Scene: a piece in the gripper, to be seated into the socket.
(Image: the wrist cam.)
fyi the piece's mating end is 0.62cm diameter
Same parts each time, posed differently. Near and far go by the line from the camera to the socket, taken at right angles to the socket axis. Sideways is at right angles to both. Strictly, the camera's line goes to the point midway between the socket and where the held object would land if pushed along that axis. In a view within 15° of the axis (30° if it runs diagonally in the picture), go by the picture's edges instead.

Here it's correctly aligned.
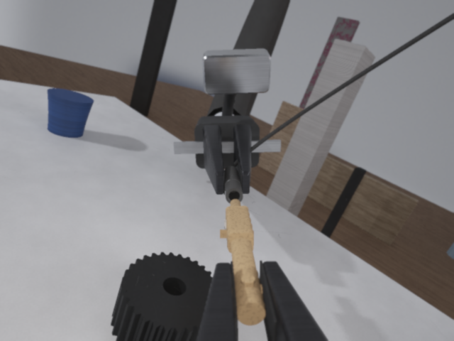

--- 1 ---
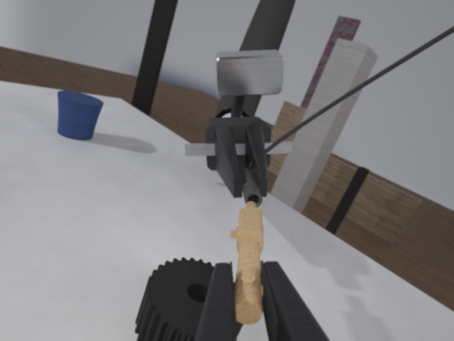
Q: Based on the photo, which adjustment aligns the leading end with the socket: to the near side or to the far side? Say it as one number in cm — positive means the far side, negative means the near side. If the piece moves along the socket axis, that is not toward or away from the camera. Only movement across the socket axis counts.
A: 0.08
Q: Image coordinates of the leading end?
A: (251, 206)
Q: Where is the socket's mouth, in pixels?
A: (253, 200)

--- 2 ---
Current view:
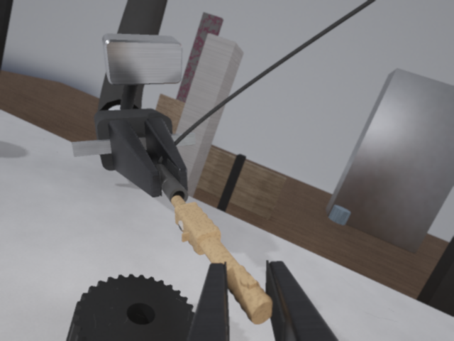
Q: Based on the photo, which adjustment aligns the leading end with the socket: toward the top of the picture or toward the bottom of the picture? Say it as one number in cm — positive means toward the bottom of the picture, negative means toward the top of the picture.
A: -0.02
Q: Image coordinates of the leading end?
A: (176, 200)
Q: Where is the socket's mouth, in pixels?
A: (179, 196)

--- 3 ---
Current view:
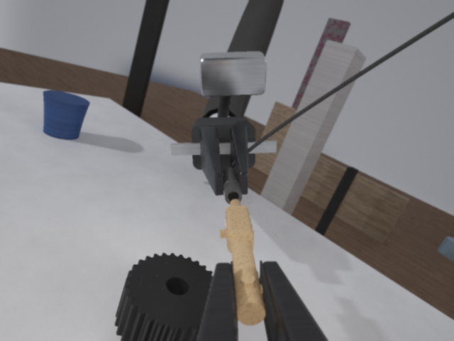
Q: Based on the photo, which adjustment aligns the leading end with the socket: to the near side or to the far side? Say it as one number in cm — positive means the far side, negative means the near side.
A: 0.18
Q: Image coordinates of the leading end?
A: (235, 203)
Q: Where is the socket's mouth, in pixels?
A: (233, 197)

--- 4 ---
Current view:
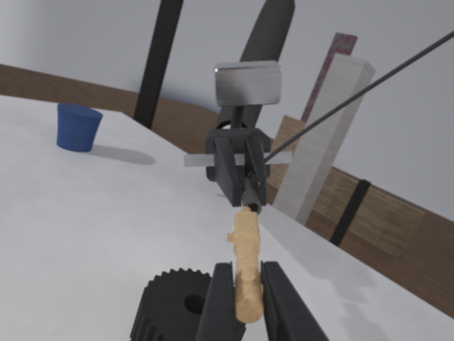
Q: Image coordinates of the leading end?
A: (245, 211)
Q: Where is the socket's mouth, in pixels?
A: (252, 208)

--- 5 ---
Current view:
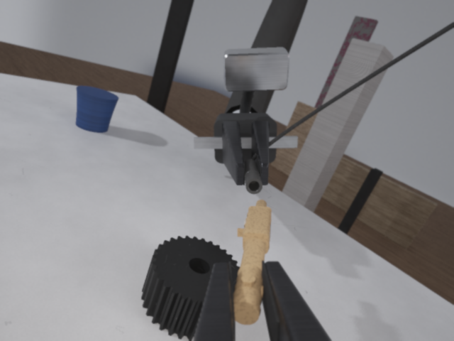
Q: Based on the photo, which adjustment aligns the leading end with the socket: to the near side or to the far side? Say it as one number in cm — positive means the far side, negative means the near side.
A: -0.28
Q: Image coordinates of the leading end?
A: (261, 204)
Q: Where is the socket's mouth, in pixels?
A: (254, 186)

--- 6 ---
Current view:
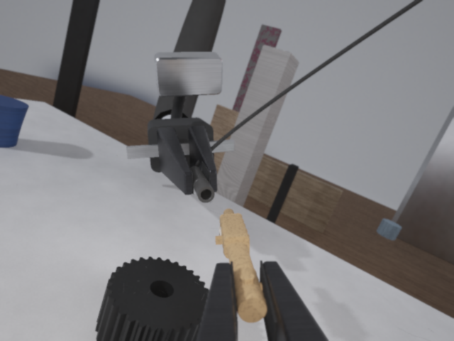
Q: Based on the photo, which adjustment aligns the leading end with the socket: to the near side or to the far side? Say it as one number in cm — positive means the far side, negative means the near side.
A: -0.95
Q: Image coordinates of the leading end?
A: (228, 213)
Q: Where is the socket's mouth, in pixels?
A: (206, 194)

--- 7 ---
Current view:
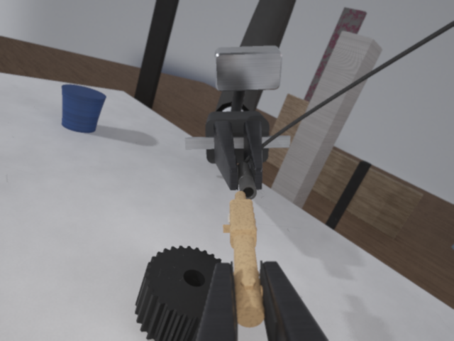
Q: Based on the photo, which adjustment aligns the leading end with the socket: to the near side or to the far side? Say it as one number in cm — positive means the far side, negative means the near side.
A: 0.71
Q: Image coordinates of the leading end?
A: (240, 195)
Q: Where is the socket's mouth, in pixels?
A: (248, 192)
